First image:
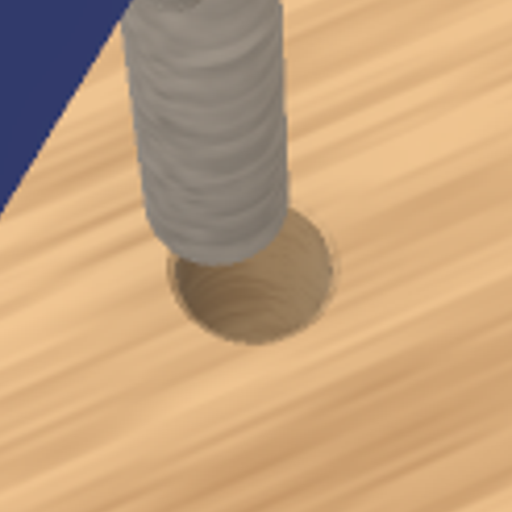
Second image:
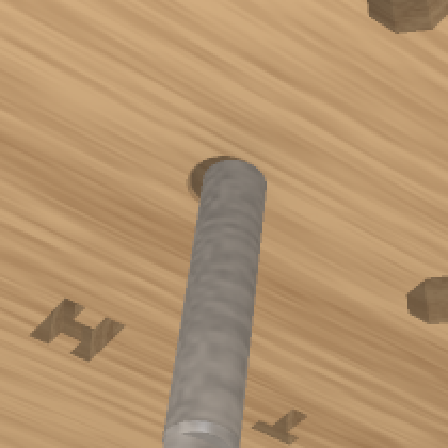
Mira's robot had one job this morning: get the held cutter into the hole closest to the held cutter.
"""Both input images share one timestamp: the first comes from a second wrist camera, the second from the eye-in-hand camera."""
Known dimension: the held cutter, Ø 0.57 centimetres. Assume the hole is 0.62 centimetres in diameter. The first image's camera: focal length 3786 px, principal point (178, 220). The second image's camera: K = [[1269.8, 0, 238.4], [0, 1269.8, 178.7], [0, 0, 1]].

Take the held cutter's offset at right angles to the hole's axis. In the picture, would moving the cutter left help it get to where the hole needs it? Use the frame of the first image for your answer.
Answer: No
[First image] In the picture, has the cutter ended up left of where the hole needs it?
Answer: Yes
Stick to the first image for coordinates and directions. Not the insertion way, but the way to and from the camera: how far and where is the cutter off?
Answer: 1.9 mm too far from the camera
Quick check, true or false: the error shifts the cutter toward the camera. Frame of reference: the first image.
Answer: False
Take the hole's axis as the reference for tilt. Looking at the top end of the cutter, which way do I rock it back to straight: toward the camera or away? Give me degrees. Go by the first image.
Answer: Away from the camera, 4.6°
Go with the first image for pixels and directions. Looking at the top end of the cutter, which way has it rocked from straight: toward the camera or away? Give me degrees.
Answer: Toward the camera, 4.6°
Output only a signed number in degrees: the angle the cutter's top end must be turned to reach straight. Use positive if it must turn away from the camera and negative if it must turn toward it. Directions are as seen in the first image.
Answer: 4.6
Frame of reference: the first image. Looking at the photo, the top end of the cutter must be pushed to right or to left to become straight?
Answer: right
